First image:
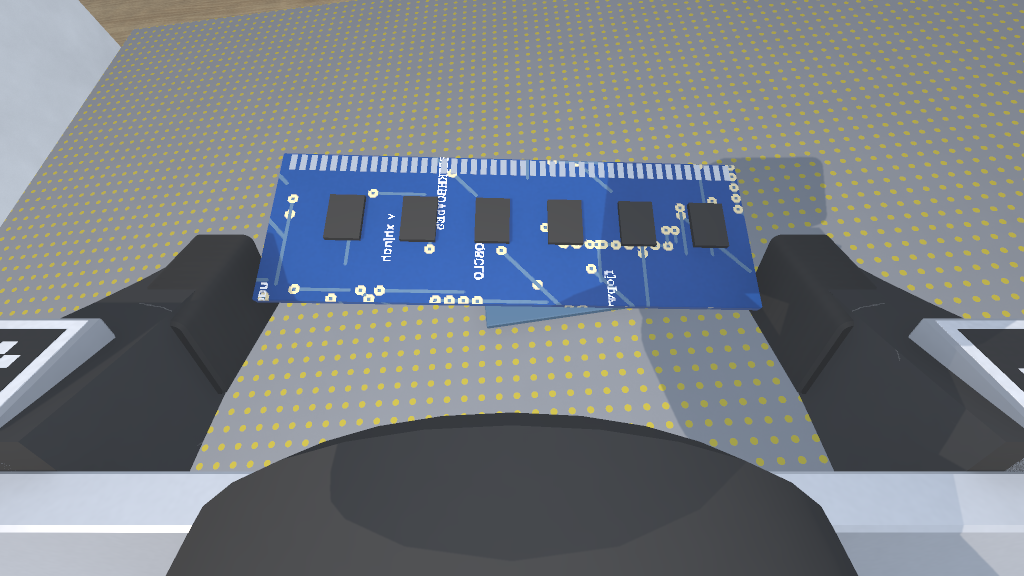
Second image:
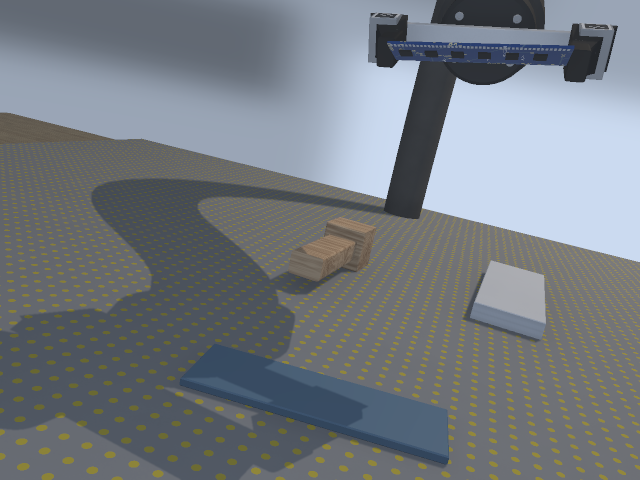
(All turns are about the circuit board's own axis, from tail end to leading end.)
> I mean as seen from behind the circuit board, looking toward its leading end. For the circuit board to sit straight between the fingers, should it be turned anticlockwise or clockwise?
Anticlockwise
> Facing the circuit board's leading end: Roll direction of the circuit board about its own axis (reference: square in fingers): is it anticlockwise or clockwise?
Anticlockwise
